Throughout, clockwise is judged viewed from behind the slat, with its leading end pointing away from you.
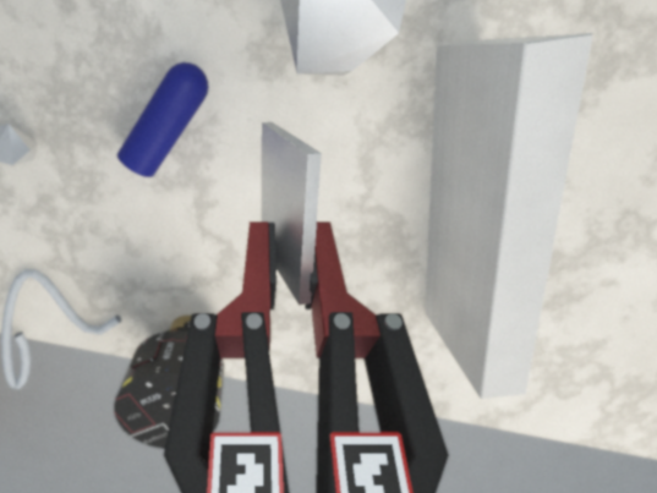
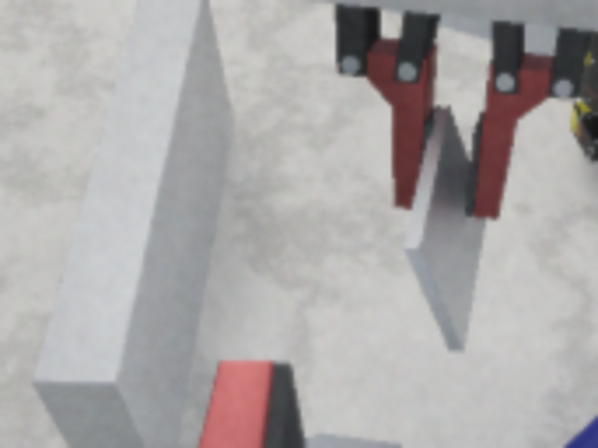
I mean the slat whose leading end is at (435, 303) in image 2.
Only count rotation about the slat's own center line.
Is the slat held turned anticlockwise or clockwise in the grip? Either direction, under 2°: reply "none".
Clockwise
